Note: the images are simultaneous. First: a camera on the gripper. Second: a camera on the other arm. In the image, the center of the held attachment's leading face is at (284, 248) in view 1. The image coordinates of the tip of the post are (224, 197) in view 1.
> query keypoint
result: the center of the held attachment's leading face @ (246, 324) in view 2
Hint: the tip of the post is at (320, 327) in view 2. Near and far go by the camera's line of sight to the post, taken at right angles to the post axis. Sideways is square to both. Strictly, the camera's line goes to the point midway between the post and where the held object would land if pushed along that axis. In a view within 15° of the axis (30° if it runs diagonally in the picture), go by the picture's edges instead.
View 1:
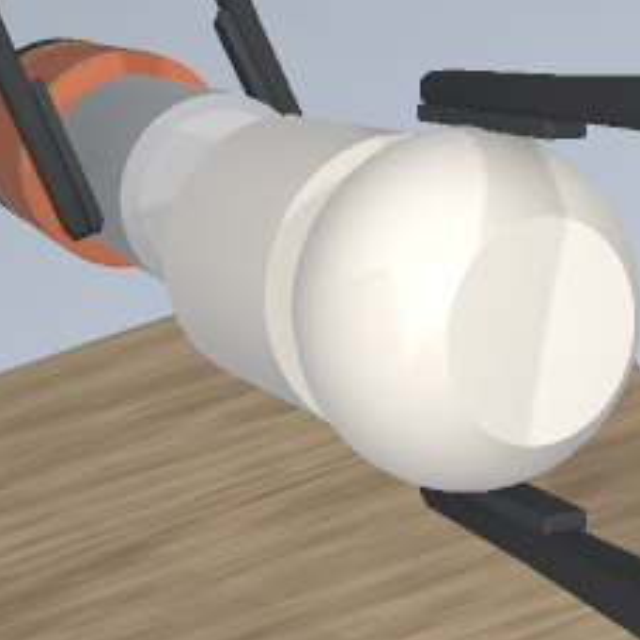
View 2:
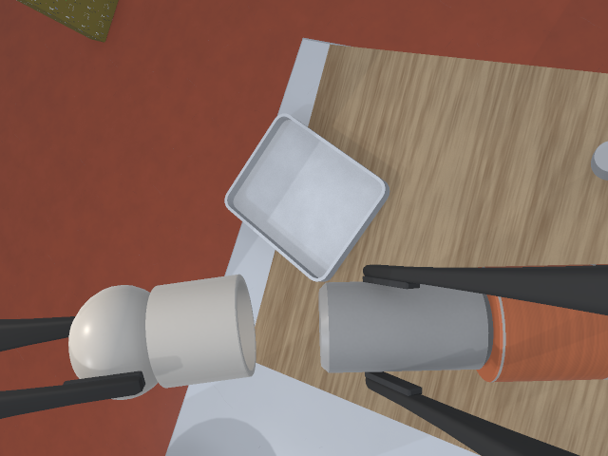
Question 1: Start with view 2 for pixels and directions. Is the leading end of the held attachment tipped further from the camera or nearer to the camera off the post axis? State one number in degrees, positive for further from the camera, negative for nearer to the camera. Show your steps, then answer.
If it were straight, the held attachment would be seen about 96° from end-on
It's seen about 100° from end-on
Its tail end leans 100 - 96 = 4° further from the camera, so its leading end points nearer to the camera
=> -4
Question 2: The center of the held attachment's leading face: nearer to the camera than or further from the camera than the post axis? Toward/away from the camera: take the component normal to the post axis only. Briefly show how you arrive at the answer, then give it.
View 2: leading end at (246, 324), post at (320, 327)
View 1: leading end at (284, 248), post at (224, 197)
Let g be the gap along the axis, d the offset away from view 2's camera, and s the offset downward in view 2
s ≈ -1.3 mm
In view 2 it looks 21.6 mm out along the axis: 1.0 g + 0.02 d = 21.6
In view 1 it looks 8.4 mm out along the axis: 0.33 g + 0.75 d + 0.57 s = 8.4
Solving: g = 21.5 mm, d = 2.7 mm
=> further
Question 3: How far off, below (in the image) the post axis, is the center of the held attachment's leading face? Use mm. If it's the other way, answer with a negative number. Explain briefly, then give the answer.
Leading end at (246, 324), post at (320, 327)
Gap along the axis ≈ 21.5 mm
Pushed straight on, it lands at (319, 322)
Its miss has a component of 4.5 px toward the top of the picture
Scale that way ≈ 3.49 px/mm
Offset = 4.5 / 3.49 = 1.3 mm
=> -1.3
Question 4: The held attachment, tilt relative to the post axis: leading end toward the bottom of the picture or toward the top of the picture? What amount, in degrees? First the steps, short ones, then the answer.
Leading end at (246, 324)
30 mm back along its center line: (146, 338)
If it were straight, that would be at (144, 326)
The difference has a component of 11.4 px toward the bottom of the picture
At about 3.46 px/mm, that's 11.4 / 3.46 = 3.3 mm
Its tail end leans asin(3.3 / 30) = 6° that way, so its leading end points toward the top of the picture
=> 6° up
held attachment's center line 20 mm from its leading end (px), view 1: (374, 276)
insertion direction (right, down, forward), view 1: [-0.33, -0.02, 0.94]
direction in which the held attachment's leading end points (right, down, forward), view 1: [-0.45, -0.02, 0.89]
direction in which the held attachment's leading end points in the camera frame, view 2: [0.99, -0.14, -0.04]
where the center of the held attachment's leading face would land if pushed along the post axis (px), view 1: (226, 221)
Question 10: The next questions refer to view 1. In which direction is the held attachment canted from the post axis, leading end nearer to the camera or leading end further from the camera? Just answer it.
nearer
